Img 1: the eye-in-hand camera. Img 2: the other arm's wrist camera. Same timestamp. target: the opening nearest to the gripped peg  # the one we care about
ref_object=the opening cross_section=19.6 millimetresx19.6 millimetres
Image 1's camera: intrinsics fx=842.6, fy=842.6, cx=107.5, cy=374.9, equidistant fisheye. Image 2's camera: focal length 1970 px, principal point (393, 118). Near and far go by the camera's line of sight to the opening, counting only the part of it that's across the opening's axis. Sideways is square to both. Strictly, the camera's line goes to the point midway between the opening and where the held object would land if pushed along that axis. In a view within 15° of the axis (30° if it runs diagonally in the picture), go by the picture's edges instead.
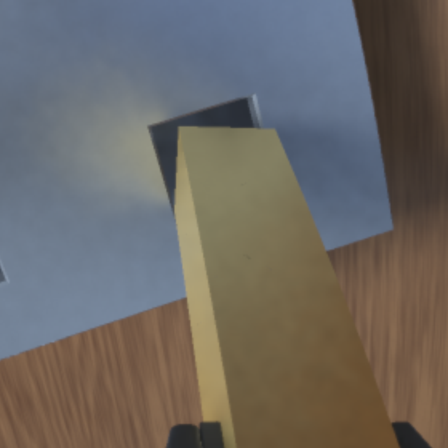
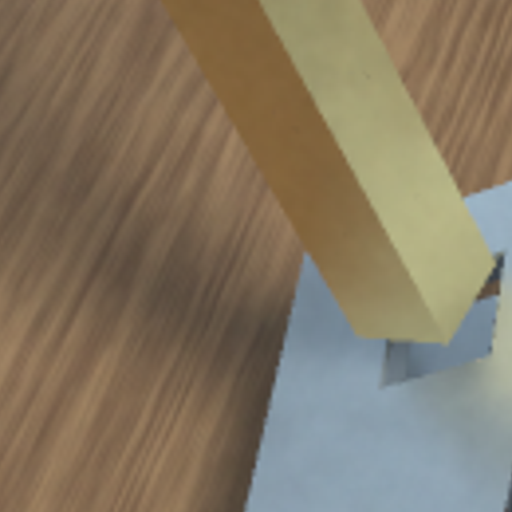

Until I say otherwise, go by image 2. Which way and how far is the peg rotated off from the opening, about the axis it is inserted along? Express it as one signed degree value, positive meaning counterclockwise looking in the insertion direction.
-16.5°
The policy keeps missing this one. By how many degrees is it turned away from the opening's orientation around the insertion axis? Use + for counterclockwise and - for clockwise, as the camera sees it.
-16.5°
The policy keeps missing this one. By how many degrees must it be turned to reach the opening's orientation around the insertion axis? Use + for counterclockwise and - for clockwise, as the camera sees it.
16.5°
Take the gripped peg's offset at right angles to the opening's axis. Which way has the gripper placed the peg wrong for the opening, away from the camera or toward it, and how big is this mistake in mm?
Away from the camera, 0.8 mm.
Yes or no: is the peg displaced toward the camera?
No
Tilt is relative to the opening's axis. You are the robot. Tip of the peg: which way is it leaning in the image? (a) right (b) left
b
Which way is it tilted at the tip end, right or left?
left
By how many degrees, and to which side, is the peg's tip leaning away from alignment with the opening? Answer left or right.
11.9 degrees, left
